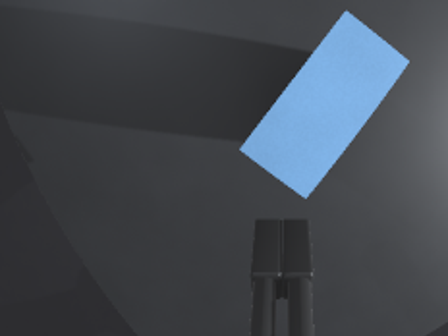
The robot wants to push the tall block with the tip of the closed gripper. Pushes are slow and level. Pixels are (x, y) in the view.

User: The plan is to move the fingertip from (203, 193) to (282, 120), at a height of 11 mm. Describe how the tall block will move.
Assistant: It slides along with almost no turn.
